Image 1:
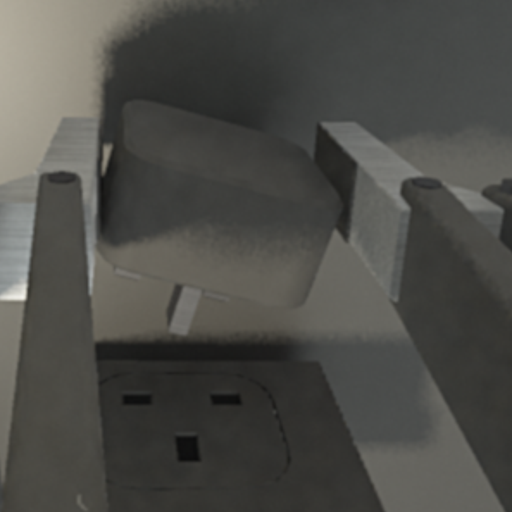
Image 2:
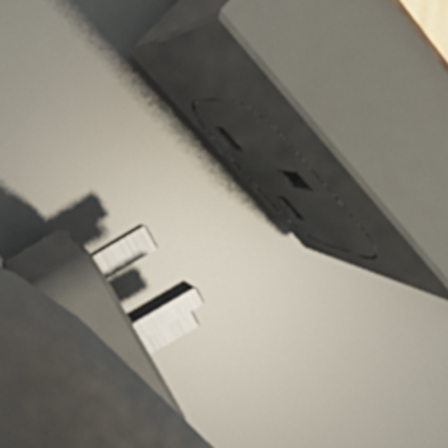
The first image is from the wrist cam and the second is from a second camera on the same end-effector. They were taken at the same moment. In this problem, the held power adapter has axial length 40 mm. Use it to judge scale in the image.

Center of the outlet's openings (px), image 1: (184, 424)
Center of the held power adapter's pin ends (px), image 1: (173, 306)
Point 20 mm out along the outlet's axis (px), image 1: (188, 349)
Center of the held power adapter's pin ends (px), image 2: (184, 283)
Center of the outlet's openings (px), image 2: (278, 177)
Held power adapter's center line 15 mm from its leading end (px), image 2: (125, 316)
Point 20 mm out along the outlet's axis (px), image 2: (208, 243)
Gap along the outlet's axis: 29.3 mm
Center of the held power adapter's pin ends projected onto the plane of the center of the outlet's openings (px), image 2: (284, 188)
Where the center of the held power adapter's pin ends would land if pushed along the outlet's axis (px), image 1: (168, 417)
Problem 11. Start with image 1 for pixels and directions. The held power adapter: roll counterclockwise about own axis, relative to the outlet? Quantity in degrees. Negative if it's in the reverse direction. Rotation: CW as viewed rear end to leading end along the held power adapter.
0
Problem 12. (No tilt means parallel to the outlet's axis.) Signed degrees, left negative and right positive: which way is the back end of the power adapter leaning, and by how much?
+15°
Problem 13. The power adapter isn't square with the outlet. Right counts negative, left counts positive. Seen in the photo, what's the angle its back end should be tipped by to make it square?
15°
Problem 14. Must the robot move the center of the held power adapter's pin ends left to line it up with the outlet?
No
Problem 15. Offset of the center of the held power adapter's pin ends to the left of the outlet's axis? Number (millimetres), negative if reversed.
4.0
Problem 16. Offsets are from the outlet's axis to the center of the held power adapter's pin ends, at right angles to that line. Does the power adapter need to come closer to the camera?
Yes.
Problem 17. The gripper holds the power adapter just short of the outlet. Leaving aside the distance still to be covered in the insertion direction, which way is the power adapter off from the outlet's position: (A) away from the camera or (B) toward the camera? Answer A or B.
A
